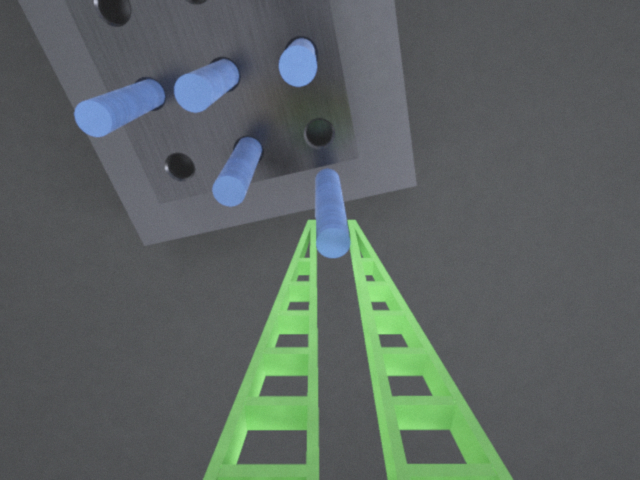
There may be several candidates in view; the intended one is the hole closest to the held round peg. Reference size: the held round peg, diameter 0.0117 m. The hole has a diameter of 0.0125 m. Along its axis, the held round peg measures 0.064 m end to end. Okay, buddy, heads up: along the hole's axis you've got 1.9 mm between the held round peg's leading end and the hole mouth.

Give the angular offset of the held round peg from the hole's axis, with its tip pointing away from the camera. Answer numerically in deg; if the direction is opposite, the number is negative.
1
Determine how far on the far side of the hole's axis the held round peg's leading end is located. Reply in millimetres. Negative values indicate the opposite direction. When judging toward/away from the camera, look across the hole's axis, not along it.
22.3
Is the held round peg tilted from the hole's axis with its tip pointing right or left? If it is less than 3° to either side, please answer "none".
none
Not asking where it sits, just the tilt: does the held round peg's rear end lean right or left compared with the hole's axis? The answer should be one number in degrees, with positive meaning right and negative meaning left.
0
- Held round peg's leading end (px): [327, 180]
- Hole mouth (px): [319, 133]
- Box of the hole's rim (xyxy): [306, 120, 332, 147]
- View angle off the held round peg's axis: 19°
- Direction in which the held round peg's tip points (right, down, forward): [-0.01, -0.45, 0.89]
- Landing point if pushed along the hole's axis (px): [327, 178]
